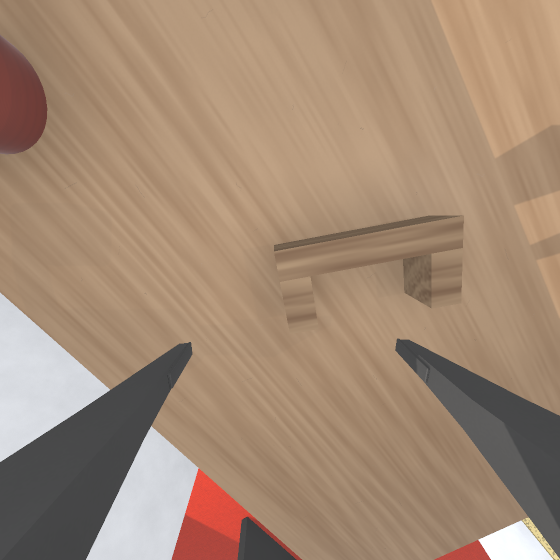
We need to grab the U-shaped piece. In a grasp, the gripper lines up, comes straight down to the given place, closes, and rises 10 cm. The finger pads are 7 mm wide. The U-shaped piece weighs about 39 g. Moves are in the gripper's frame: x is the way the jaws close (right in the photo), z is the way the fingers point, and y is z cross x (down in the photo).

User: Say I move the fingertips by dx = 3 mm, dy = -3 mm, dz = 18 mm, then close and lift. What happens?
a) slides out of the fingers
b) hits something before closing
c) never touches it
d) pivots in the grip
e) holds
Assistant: e
